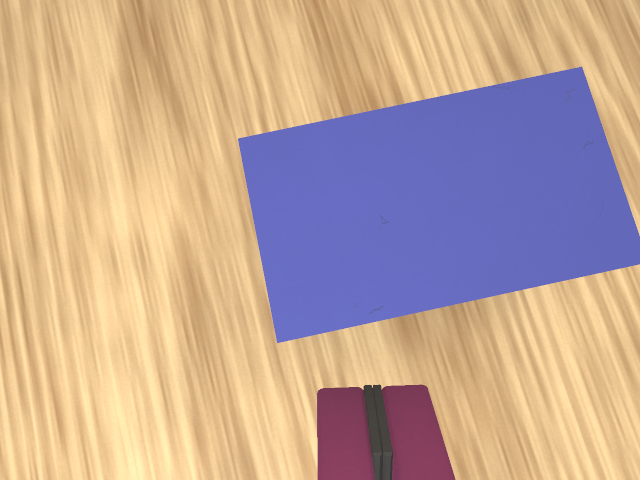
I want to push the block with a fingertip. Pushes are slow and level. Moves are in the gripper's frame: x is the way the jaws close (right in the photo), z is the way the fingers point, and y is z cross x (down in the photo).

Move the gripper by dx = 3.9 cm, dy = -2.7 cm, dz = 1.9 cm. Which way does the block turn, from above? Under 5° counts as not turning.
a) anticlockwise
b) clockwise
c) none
a

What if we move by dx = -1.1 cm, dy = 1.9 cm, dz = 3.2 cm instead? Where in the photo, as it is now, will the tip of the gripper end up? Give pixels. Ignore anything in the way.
[328, 372]

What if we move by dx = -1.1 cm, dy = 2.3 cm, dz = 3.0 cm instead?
[327, 387]
